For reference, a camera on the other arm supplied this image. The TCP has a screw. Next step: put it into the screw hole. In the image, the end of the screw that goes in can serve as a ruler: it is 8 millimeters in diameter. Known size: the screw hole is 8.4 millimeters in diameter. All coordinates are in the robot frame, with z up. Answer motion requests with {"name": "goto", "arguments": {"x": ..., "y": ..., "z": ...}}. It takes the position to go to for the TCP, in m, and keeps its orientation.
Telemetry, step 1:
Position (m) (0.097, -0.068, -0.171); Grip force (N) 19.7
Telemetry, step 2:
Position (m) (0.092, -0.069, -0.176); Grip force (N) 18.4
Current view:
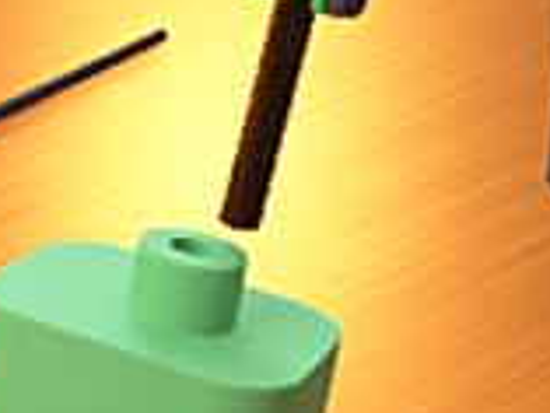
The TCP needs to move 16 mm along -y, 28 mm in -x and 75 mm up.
{"name": "goto", "arguments": {"x": 0.064, "y": -0.085, "z": -0.101}}

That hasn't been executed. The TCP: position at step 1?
(0.097, -0.068, -0.171)
